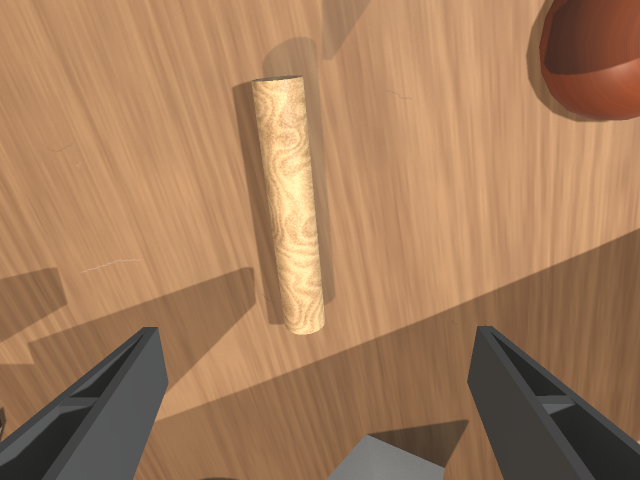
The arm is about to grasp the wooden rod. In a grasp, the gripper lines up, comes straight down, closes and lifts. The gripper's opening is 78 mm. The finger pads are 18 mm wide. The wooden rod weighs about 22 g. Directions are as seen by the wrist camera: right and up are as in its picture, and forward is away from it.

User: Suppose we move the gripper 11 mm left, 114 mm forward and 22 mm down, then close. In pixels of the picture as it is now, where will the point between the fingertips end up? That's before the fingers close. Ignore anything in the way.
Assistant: [296, 339]

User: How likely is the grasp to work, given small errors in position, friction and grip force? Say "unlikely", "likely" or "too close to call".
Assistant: unlikely

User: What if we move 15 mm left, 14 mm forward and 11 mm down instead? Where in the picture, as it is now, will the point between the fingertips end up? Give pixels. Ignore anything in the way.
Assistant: [266, 379]

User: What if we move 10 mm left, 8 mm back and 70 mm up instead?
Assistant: [277, 65]
